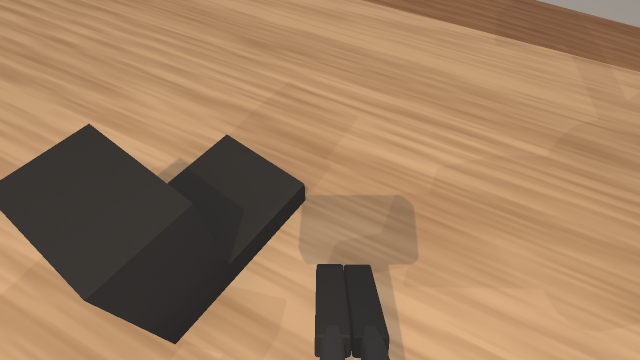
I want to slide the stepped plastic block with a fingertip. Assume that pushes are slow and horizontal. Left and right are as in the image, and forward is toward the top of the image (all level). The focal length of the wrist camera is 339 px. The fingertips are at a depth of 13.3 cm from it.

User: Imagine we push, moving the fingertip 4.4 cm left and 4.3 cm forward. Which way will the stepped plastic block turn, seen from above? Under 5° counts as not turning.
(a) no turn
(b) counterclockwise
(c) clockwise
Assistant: b

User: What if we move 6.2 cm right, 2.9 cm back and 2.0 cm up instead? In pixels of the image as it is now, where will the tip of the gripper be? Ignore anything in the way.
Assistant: [557, 344]
